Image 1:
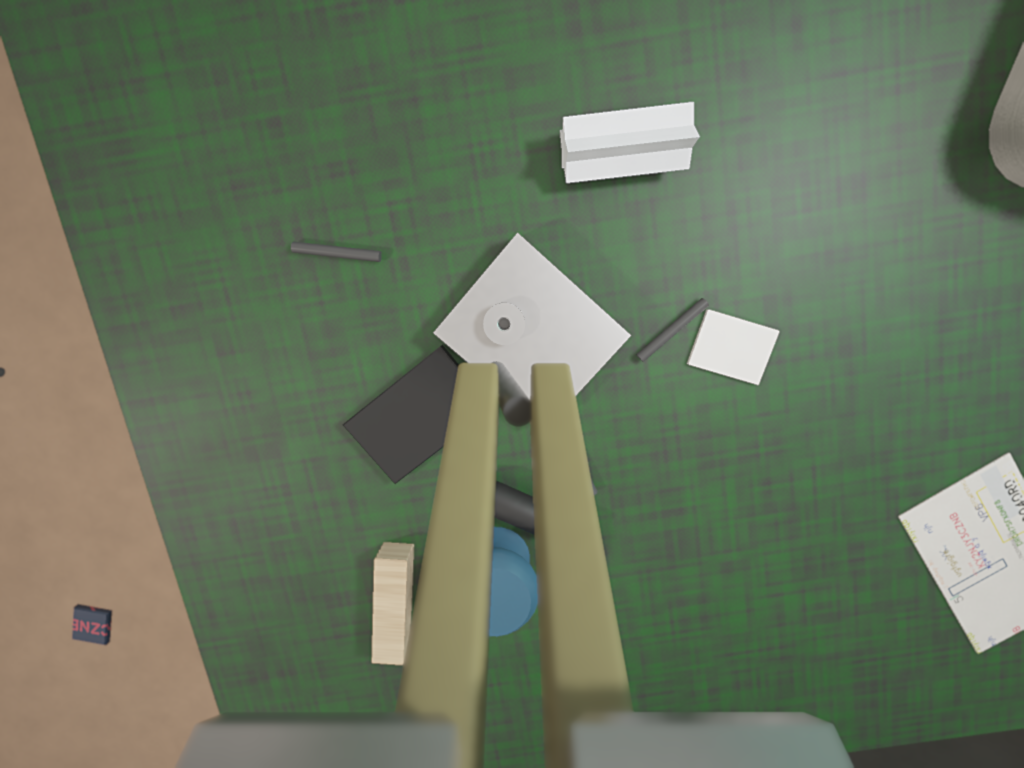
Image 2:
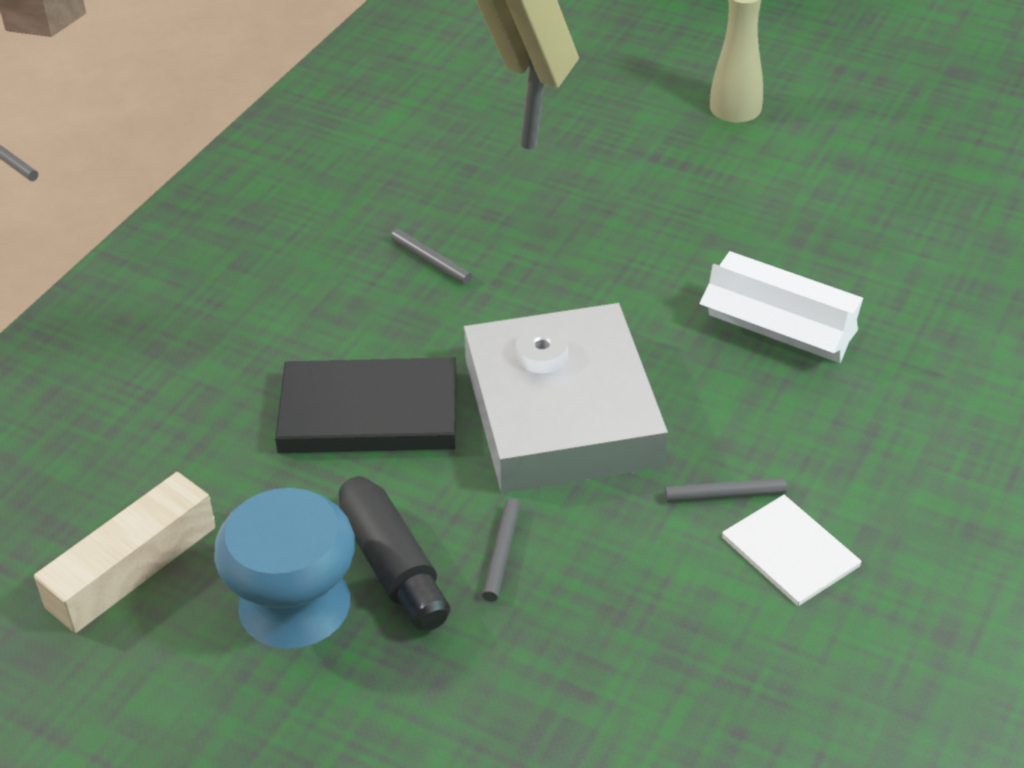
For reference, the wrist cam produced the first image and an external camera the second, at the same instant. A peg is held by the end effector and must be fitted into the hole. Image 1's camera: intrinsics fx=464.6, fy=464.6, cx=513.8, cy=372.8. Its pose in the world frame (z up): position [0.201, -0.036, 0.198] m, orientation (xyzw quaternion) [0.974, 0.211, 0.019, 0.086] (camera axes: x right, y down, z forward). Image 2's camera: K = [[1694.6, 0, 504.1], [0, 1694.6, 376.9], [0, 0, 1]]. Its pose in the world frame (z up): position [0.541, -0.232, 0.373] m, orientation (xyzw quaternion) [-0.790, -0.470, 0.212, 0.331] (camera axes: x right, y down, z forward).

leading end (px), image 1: x=496, y=371
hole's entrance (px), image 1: x=504, y=324
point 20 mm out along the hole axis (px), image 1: x=502, y=328
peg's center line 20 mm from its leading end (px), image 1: x=506, y=389
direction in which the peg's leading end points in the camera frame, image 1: [-0.13, -0.17, 0.98]
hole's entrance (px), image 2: x=541, y=343
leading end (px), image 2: x=528, y=144
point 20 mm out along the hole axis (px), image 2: x=541, y=294
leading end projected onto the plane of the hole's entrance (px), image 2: x=532, y=351
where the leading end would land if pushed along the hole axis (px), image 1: x=503, y=336

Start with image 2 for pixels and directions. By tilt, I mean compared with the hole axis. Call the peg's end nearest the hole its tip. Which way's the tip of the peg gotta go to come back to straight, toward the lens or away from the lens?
Toward

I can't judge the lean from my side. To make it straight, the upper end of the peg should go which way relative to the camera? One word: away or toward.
away

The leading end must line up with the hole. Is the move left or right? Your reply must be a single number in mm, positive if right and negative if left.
+3

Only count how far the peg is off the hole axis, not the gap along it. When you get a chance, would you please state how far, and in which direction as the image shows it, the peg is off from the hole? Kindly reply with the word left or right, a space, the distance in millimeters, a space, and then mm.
left 3 mm

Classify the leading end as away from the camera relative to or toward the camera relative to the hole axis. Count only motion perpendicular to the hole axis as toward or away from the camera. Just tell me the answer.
toward

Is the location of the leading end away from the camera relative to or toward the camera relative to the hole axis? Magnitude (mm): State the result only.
4 mm toward

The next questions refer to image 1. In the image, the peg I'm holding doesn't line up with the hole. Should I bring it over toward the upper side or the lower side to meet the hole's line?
upper

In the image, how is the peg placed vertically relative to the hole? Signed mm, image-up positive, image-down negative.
-5 mm
